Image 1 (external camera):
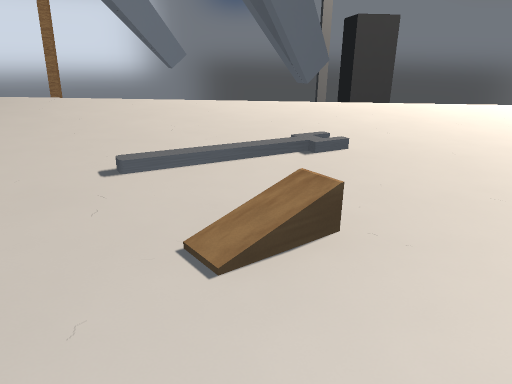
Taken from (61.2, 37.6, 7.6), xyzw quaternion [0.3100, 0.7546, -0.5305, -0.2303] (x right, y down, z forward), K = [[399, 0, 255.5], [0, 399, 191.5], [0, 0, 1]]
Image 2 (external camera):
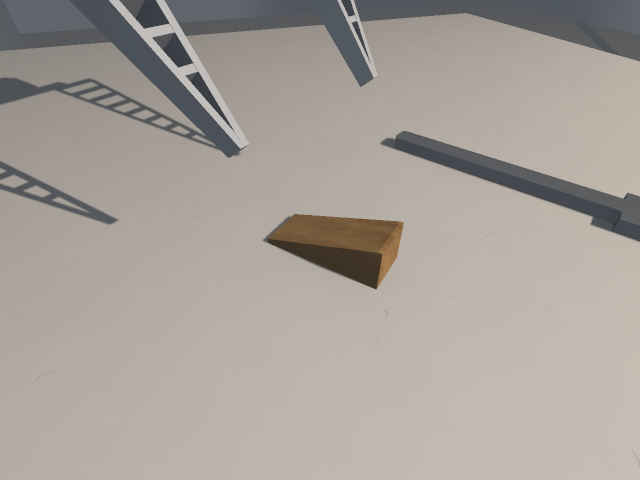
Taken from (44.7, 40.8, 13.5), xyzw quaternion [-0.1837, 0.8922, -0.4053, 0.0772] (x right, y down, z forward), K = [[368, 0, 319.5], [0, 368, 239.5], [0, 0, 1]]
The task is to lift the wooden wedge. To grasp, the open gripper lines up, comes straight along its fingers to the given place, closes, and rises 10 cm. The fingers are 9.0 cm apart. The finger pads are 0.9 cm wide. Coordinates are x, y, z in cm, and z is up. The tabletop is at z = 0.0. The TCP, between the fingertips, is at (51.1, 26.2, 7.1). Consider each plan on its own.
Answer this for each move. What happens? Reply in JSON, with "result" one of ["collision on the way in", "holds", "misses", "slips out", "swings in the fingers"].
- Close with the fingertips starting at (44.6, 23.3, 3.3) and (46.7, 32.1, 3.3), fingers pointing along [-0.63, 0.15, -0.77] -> {"result": "misses"}
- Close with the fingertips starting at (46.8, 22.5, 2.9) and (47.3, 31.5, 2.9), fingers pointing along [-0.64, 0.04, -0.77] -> {"result": "misses"}
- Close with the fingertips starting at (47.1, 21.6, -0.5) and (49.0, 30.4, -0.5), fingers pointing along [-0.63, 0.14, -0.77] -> {"result": "collision on the way in"}
